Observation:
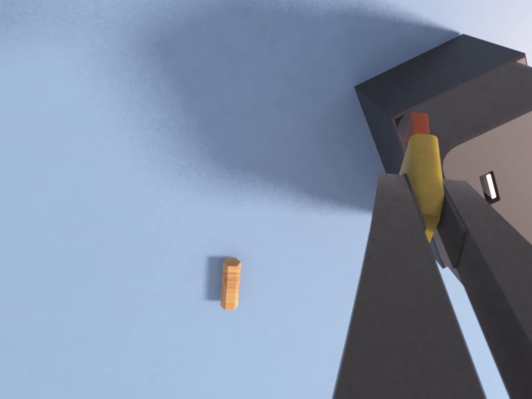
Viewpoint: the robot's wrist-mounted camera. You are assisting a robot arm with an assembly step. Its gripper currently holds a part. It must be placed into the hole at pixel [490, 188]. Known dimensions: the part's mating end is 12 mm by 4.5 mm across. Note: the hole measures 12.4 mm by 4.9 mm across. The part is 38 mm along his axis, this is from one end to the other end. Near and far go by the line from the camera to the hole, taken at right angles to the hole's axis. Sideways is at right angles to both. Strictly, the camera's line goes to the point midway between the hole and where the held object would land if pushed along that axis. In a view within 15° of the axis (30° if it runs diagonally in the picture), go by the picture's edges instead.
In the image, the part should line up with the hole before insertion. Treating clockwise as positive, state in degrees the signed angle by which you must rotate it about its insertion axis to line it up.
-24°

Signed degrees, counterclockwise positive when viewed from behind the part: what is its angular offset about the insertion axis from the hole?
-24

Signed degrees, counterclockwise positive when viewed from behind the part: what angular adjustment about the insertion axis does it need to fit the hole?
+24

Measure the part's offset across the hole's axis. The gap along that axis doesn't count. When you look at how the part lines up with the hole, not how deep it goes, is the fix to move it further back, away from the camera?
Yes

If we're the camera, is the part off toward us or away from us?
toward us

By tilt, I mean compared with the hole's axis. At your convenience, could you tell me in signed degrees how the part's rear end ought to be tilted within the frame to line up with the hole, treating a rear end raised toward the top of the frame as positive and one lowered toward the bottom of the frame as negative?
+29°

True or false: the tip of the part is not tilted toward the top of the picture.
False

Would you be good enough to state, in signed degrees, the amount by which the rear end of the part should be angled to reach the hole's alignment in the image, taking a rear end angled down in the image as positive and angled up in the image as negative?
-29°
